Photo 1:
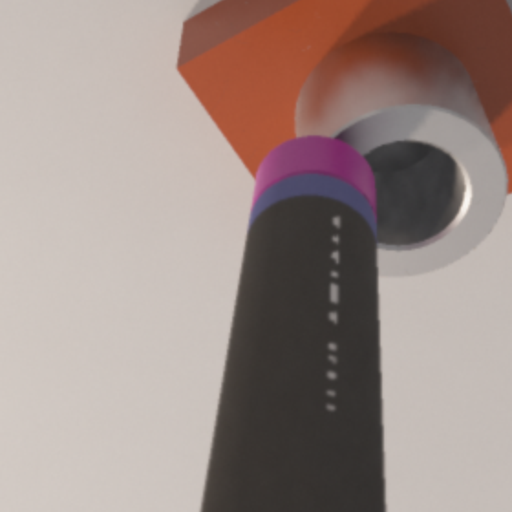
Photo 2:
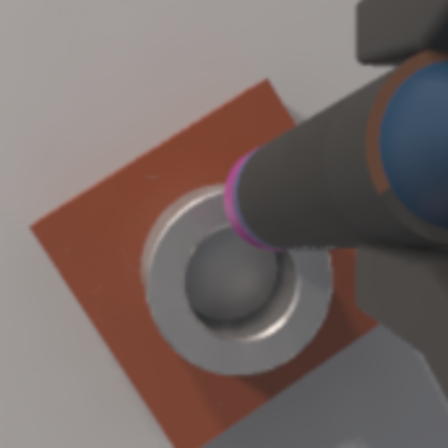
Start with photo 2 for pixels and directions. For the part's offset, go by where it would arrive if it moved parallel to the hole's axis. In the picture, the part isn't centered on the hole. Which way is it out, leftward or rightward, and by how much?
Rightward, 4.9 mm
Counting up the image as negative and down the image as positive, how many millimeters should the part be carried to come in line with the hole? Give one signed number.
+14.0 mm
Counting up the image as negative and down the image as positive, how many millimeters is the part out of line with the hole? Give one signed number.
-14.0 mm
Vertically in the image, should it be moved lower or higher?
Lower
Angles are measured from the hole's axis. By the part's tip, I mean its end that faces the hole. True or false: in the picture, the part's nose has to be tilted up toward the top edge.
True
